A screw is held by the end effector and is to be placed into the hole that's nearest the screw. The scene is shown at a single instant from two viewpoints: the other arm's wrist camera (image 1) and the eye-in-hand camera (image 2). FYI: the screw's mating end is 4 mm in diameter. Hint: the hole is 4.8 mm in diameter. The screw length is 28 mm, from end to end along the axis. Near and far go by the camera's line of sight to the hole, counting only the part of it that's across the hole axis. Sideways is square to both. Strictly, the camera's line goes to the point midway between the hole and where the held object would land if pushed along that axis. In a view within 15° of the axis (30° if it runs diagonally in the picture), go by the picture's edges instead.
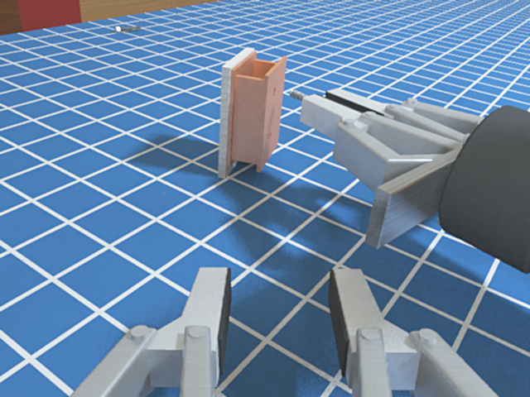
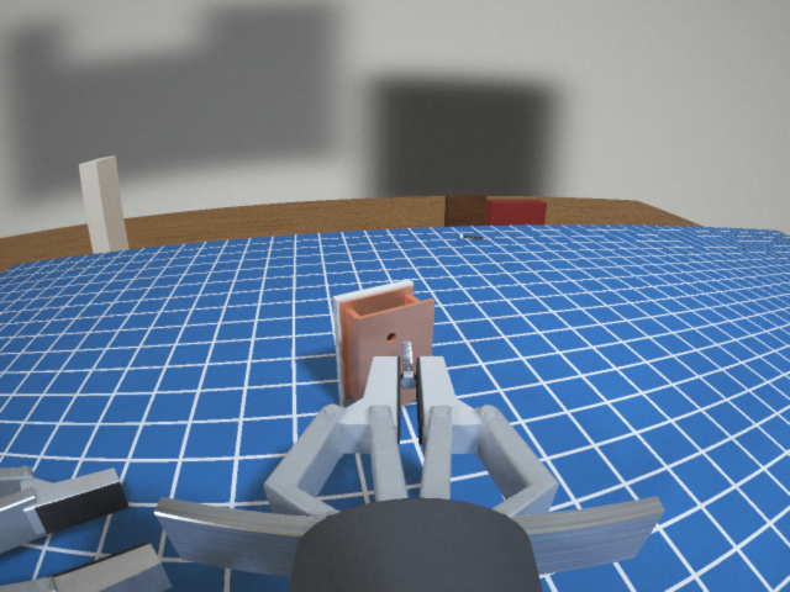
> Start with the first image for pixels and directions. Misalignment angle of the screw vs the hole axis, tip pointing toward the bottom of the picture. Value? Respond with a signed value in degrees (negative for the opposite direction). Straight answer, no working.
-10

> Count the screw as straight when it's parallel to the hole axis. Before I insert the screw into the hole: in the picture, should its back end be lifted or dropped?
Lifted

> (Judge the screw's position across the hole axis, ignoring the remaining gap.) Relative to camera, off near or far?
Far

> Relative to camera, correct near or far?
Near

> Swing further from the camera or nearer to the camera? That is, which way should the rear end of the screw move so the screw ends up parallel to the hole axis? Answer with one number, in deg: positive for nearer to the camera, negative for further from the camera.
-30

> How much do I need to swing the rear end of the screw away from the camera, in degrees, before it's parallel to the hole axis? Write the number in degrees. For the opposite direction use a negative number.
30
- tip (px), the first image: (291, 93)
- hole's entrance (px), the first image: (274, 92)
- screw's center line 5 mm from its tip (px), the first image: (298, 95)
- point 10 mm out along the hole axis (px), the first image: (292, 95)
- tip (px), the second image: (407, 344)
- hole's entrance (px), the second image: (391, 337)
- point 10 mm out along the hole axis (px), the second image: (403, 347)
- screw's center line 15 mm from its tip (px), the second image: (407, 363)
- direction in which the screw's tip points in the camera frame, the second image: [0.01, -0.40, 0.91]
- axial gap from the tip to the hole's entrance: 9 mm
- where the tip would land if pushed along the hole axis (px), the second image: (396, 335)
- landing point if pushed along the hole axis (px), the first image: (275, 90)
